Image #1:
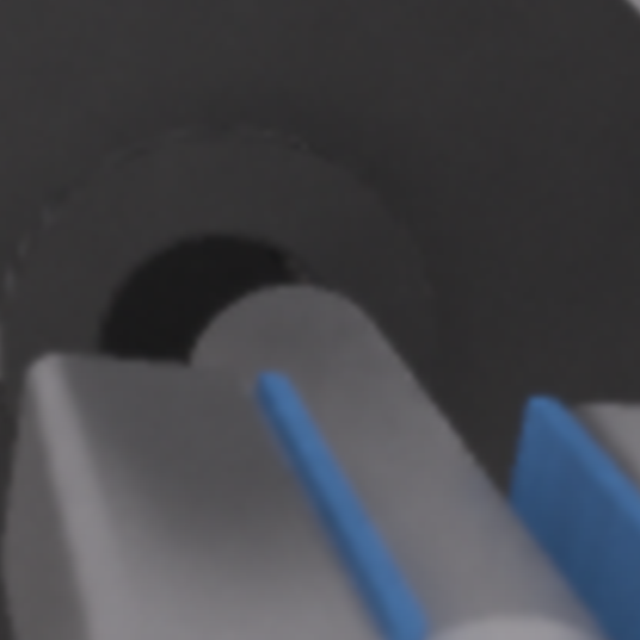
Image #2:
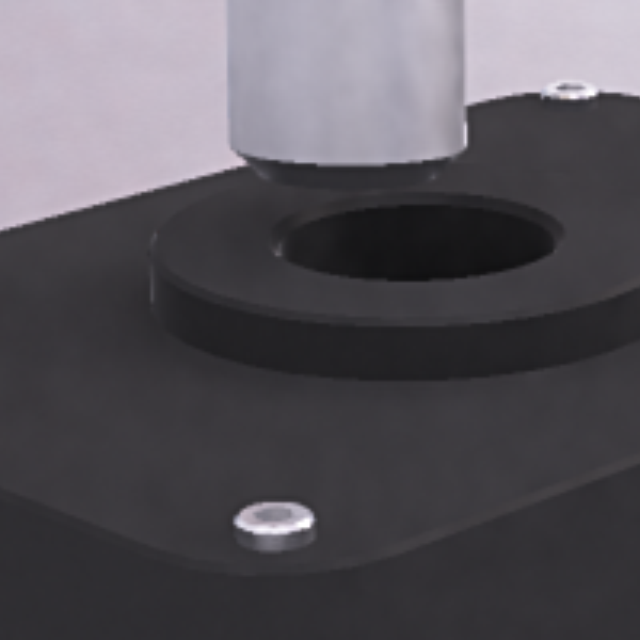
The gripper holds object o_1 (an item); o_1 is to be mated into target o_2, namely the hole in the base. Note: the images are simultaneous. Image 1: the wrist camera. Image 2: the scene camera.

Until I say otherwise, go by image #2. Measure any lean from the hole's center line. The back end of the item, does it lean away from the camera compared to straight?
Yes
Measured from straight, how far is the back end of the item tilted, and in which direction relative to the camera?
6°, away from the camera
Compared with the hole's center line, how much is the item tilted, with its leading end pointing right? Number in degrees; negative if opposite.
-1
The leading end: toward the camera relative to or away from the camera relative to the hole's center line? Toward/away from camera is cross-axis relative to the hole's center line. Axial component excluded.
Away
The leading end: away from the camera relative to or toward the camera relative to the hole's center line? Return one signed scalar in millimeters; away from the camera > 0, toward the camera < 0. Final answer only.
+1
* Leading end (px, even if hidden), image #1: (282, 372)
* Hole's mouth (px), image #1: (217, 349)
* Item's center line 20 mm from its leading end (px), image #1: (344, 479)
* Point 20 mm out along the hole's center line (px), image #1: (276, 417)
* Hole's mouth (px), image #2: (416, 235)
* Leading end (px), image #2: (348, 174)
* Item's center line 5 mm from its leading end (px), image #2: (347, 89)
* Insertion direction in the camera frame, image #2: [-0.02, 0.90, 0.43]
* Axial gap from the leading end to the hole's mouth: 3 mm
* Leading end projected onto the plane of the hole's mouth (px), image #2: (351, 230)
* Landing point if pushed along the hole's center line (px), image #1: (272, 361)
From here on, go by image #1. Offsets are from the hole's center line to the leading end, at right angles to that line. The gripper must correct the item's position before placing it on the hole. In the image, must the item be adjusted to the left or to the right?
To the left
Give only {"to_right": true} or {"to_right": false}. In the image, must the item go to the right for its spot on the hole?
{"to_right": false}
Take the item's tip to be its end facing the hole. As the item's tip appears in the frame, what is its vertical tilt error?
Tip tilted up
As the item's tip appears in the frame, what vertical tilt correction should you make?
Tip tilted down
